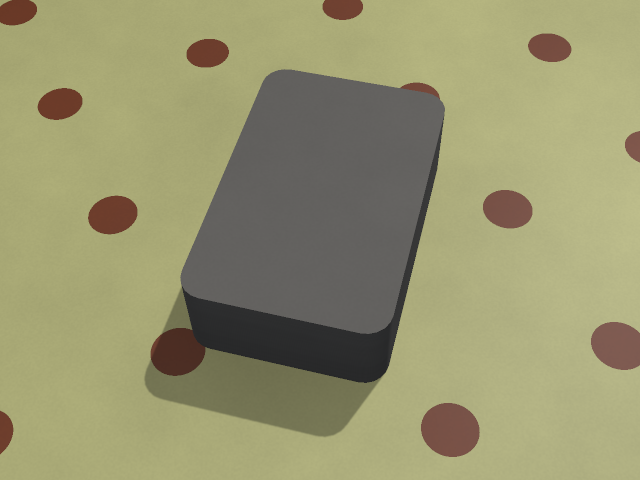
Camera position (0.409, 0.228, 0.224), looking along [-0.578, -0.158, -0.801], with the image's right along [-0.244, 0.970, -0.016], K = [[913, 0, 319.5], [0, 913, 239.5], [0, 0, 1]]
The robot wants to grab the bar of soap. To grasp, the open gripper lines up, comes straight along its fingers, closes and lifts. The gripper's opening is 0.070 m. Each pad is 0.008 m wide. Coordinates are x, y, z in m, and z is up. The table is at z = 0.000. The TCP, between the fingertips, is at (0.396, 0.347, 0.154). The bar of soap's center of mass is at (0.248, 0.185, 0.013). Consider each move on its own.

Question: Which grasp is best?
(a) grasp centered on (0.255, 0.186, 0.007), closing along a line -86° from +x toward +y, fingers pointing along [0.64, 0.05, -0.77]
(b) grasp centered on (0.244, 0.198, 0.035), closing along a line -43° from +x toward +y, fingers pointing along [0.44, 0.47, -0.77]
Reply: (a)
